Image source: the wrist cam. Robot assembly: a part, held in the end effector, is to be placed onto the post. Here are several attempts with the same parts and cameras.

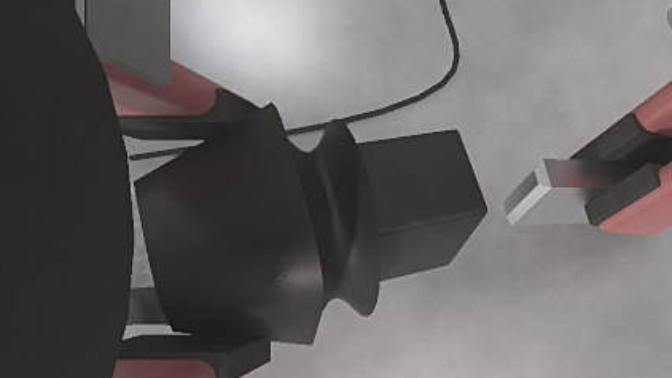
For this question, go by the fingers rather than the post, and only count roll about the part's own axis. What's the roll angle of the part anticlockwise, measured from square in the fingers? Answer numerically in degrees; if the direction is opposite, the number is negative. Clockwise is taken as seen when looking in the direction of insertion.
23.1
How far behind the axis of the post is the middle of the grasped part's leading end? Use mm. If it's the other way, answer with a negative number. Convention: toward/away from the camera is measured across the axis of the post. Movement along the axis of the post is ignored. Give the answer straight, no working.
3.3

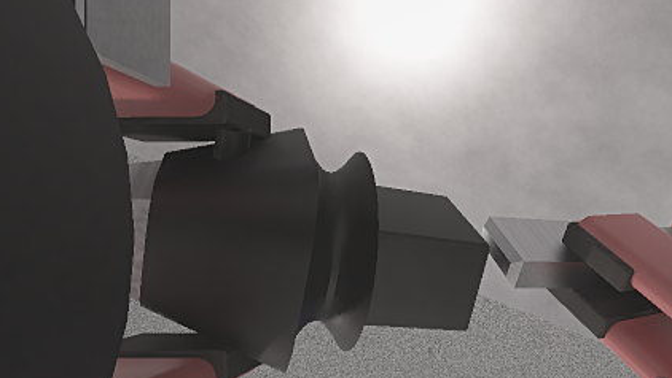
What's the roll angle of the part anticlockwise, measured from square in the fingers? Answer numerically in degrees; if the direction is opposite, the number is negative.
-22.3
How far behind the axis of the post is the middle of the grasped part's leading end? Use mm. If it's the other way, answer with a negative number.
1.5
